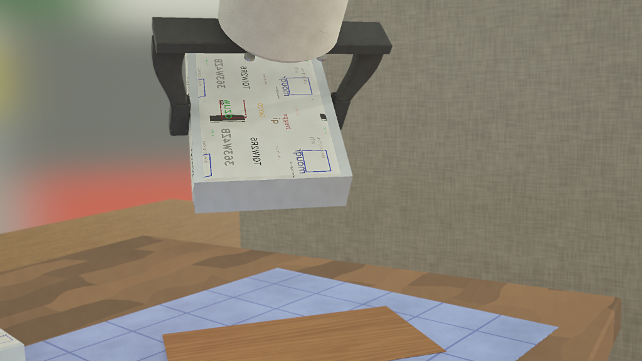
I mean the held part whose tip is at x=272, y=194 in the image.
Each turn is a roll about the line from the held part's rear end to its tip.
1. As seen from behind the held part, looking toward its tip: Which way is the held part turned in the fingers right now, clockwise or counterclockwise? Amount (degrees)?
5° clockwise
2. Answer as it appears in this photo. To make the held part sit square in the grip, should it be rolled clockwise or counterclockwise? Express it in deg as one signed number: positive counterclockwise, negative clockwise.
-5
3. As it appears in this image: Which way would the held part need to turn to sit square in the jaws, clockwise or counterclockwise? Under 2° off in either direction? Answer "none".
Clockwise
